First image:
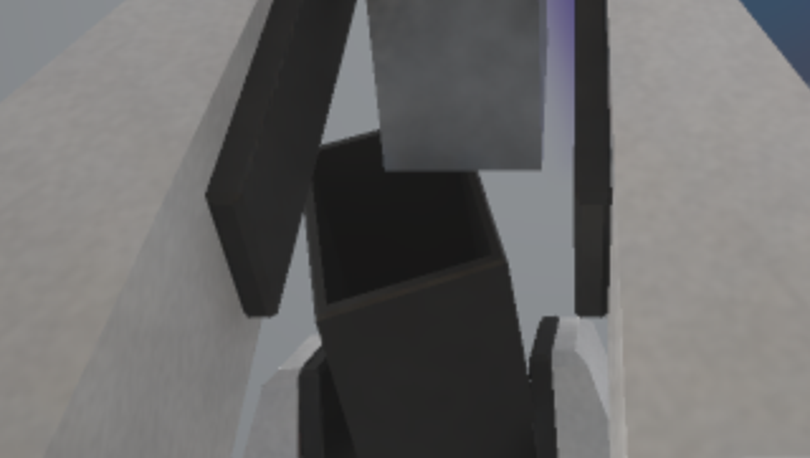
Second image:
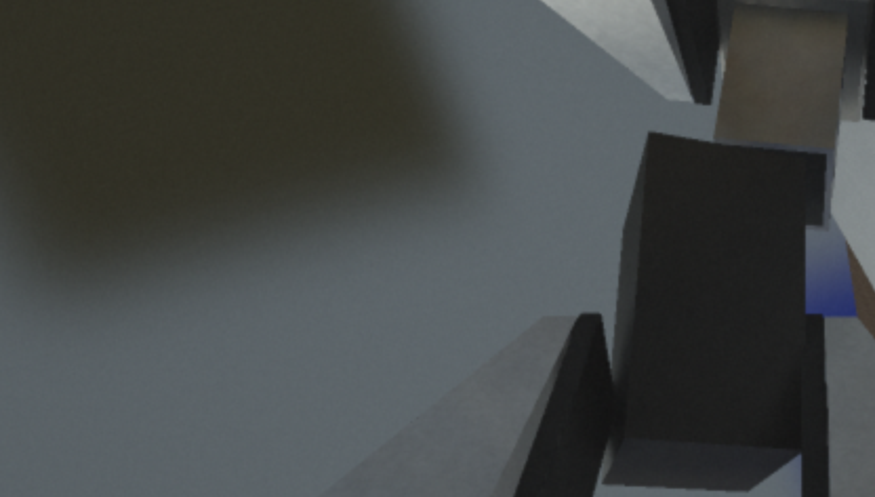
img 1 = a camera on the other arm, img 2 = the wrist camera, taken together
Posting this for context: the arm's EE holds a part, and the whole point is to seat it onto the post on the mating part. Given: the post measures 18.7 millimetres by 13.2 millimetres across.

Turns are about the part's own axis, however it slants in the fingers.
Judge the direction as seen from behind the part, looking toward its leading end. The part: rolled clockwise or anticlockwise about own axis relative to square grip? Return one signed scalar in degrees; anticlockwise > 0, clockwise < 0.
-17
